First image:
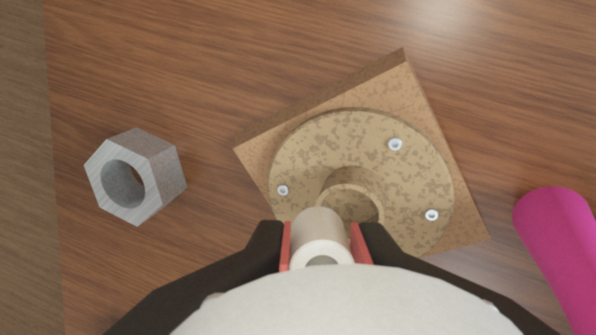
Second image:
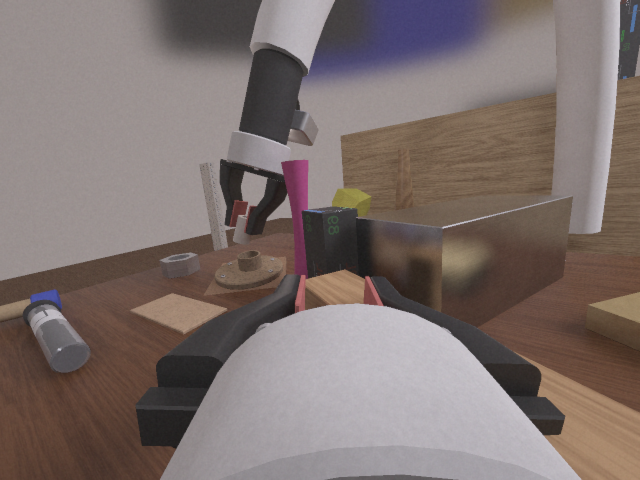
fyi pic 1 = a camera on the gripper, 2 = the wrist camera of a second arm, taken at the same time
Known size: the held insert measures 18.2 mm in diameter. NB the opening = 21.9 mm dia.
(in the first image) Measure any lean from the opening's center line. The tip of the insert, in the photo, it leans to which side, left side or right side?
left

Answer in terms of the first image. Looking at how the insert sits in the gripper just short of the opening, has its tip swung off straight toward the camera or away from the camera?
Its tip has swung 18° away from the camera.

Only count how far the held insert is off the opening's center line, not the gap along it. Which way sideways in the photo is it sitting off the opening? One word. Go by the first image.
left

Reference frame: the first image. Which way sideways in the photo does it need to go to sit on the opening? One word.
right
